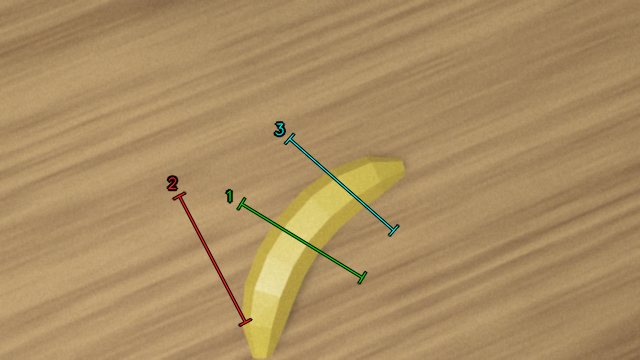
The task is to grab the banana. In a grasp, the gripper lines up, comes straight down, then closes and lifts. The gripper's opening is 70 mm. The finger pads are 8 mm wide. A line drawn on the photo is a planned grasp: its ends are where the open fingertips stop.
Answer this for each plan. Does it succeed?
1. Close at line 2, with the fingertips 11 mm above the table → No
